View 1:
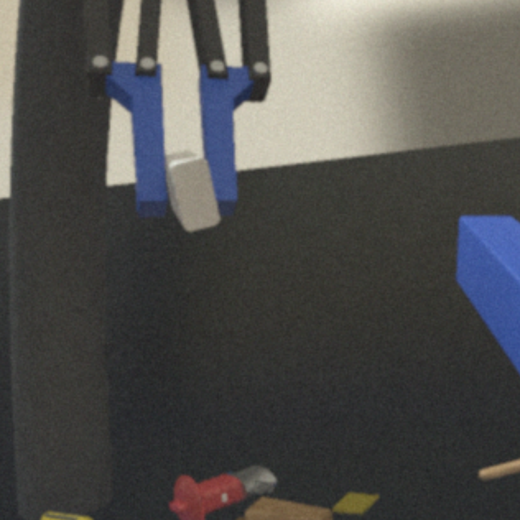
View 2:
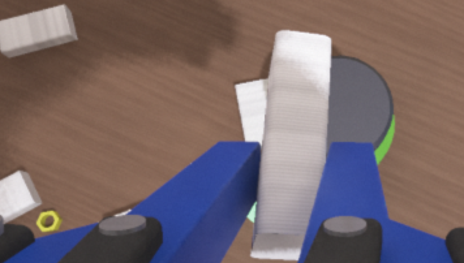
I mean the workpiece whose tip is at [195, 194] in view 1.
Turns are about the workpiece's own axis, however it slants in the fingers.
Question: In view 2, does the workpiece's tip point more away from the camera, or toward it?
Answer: away

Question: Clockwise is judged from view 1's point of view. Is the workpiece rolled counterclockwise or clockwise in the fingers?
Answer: counterclockwise

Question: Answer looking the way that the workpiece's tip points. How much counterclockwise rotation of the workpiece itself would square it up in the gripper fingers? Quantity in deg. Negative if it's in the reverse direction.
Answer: 13

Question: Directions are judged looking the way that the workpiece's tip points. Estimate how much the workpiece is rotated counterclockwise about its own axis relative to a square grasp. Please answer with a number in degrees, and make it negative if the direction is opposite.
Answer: -13

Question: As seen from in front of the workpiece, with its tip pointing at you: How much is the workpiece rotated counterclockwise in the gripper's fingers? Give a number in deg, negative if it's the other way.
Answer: 13
